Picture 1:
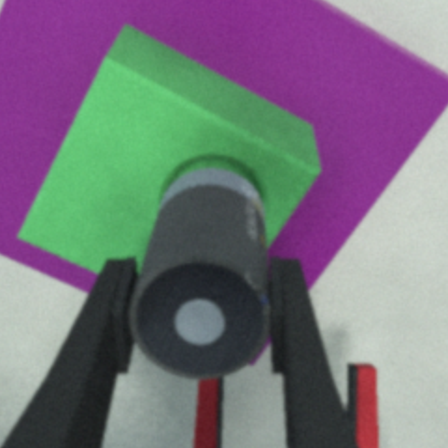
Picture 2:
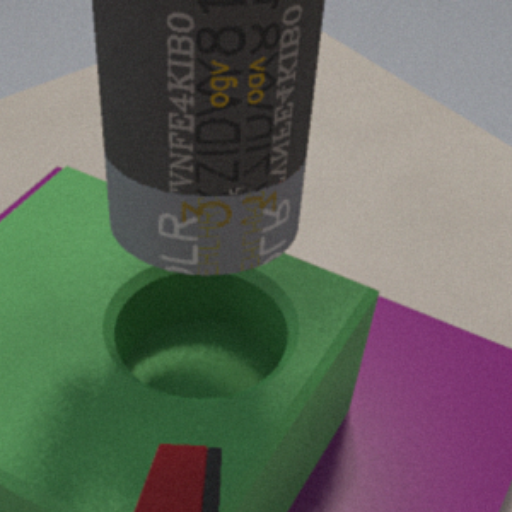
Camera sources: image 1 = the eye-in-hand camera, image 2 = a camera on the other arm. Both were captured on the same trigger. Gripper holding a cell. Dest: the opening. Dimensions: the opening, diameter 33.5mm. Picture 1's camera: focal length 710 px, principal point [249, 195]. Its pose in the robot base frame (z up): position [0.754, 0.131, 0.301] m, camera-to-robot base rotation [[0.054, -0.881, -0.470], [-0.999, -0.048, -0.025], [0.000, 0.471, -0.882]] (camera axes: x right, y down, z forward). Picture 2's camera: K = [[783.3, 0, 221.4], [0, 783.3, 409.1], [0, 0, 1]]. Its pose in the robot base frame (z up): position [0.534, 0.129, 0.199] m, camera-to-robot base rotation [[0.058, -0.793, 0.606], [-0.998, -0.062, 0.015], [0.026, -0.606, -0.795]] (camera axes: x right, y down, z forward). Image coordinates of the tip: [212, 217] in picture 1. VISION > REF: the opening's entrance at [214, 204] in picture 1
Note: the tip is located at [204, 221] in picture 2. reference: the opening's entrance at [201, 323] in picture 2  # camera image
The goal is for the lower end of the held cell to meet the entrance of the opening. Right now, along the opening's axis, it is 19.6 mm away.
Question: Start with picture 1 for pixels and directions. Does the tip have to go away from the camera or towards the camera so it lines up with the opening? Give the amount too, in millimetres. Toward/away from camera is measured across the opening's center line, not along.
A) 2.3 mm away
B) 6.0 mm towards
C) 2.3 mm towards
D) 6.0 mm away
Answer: D
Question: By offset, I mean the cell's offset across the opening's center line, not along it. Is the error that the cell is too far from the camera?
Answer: No
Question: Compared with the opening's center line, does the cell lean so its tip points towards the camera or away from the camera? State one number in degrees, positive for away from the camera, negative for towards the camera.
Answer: 7
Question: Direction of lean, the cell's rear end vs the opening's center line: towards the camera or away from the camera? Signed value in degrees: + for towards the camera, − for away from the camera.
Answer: 7
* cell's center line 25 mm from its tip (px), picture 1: [208, 252]
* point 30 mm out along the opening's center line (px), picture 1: [209, 252]
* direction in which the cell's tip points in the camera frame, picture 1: [-0.01, -0.36, 0.93]
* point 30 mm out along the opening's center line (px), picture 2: [202, 193]
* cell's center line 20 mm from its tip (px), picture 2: [206, 110]
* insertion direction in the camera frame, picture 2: [-0.03, 0.61, 0.80]
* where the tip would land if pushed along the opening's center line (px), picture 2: [203, 301]
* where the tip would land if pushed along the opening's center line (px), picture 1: [214, 188]
